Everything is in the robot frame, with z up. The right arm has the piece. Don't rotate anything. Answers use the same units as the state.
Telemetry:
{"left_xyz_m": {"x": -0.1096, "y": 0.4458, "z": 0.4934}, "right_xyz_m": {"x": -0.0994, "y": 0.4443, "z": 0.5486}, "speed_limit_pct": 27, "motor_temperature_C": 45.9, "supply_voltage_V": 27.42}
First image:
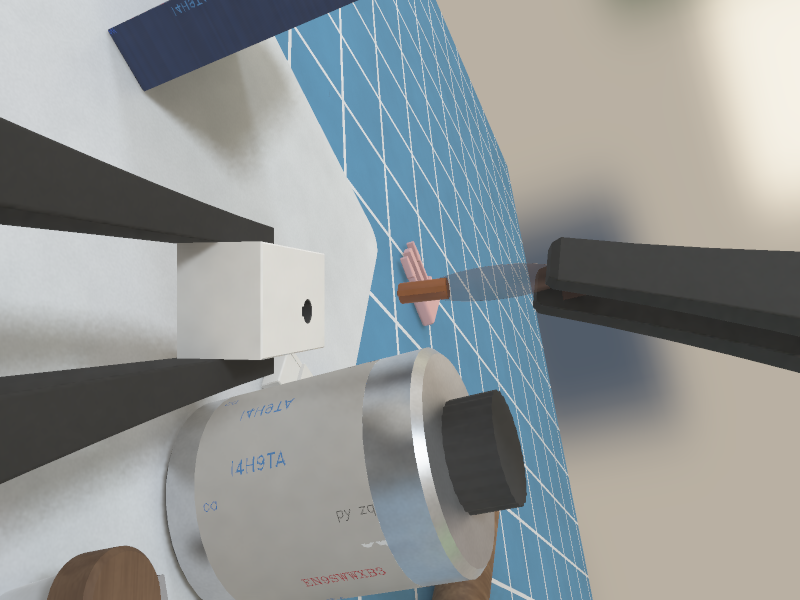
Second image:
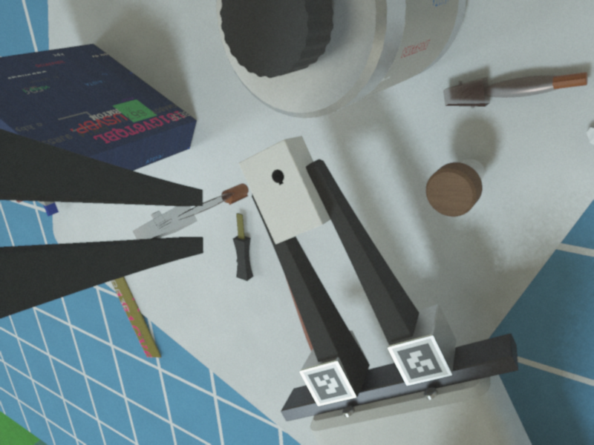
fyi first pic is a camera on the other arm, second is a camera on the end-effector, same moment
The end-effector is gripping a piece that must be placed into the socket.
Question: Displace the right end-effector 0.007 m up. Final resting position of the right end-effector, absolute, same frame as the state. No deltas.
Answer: {"x": -0.0994, "y": 0.4443, "z": 0.5556}
